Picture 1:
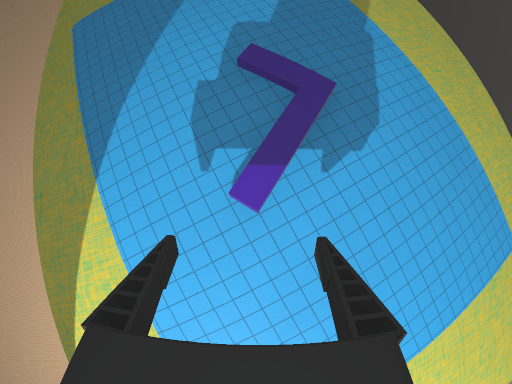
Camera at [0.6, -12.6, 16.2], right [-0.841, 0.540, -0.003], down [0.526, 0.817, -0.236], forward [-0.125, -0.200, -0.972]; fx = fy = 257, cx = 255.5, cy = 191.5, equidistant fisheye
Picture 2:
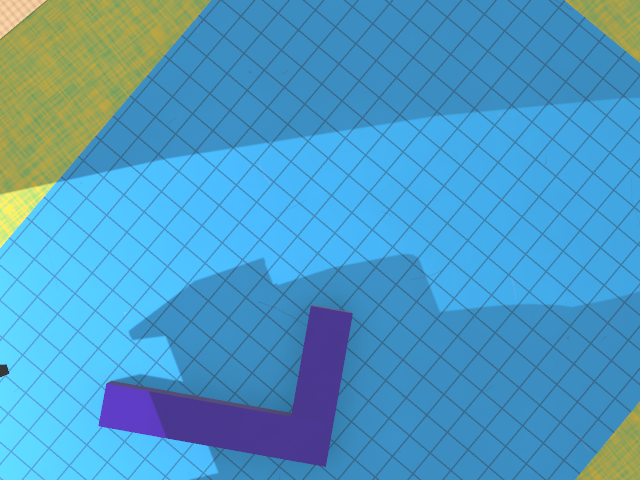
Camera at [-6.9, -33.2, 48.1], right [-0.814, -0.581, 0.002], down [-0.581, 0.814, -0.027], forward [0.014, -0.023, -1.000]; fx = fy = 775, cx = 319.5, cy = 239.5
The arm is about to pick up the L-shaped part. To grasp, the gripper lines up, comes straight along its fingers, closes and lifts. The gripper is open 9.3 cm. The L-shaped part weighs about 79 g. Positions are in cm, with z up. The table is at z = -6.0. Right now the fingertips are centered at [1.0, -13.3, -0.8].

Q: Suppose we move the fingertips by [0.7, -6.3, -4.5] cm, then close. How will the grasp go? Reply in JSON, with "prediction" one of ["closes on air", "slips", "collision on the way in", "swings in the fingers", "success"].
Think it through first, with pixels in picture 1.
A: Open fingertips: [154, 190] and [256, 190]
Their height above the table: 0.7 cm
Way in: a finger hits the L-shaped part at [261, 206].
Answer: {"prediction": "collision on the way in"}

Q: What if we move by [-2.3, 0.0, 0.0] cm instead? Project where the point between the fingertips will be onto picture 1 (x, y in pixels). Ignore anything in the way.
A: [274, 228]

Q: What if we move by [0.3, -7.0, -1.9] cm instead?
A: [196, 172]

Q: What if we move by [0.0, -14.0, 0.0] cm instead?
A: [157, 98]

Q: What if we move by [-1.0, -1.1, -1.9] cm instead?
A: [249, 226]

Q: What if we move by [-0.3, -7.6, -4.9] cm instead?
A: [205, 173]

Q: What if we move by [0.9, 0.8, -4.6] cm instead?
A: [244, 261]

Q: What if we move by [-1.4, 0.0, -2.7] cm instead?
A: [262, 237]
